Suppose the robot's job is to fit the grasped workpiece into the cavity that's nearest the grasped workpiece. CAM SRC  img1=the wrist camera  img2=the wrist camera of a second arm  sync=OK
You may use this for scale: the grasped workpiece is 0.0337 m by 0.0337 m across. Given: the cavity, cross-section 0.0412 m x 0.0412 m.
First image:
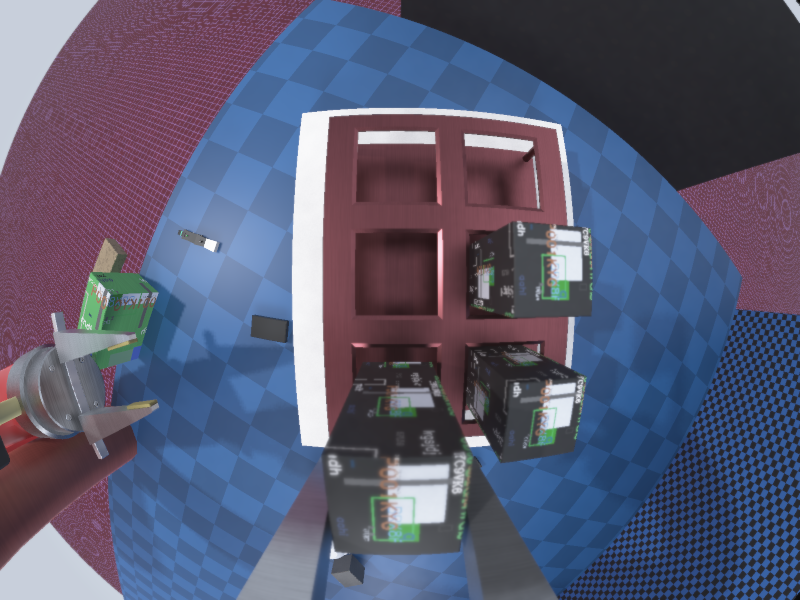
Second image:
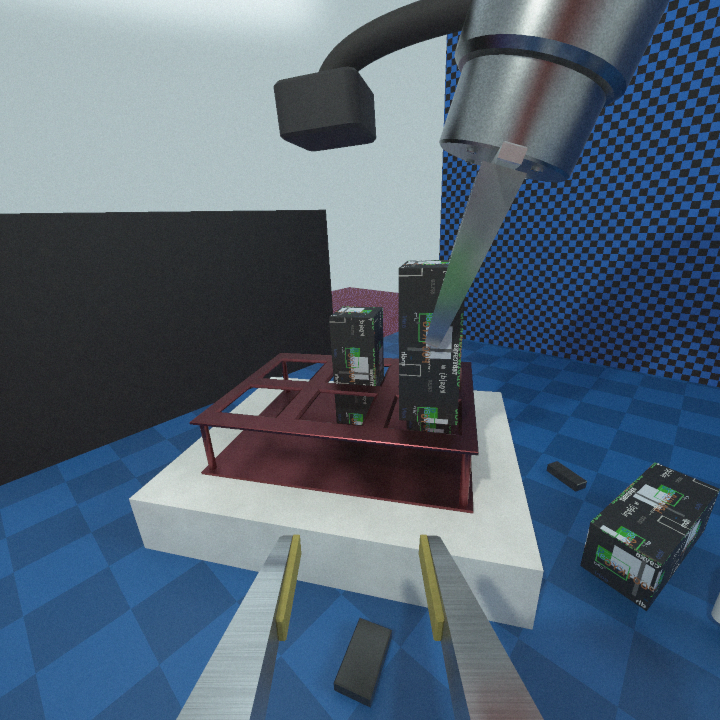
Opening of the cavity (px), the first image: (396, 386)
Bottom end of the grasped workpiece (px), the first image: (397, 393)
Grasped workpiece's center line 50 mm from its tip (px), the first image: (397, 440)
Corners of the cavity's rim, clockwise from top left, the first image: (355, 347), (437, 347), (435, 422), (357, 422)
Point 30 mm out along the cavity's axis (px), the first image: (396, 409)
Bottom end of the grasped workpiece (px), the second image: (429, 409)
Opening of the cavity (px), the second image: (425, 412)
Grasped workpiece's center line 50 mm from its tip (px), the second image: (431, 333)
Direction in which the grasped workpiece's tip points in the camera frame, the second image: [0.04, 0.93, 0.35]
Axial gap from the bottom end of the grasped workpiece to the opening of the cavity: 2.7 mm
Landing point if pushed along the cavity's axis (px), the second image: (429, 413)
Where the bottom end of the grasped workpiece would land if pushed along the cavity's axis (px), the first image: (397, 392)
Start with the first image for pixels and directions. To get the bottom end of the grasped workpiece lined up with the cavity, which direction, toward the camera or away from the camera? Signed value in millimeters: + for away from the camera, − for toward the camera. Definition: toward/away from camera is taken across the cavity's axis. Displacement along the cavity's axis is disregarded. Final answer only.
-2.8
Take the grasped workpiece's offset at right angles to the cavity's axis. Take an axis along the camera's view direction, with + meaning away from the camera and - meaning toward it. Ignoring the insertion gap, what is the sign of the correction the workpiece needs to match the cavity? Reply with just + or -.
-
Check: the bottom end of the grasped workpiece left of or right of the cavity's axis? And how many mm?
Right, 0.3 mm
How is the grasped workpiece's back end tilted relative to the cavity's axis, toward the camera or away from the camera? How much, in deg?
0°
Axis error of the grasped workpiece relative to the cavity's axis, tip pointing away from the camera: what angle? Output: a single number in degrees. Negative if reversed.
0
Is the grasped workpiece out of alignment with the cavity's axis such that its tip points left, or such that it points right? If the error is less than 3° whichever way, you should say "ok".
ok
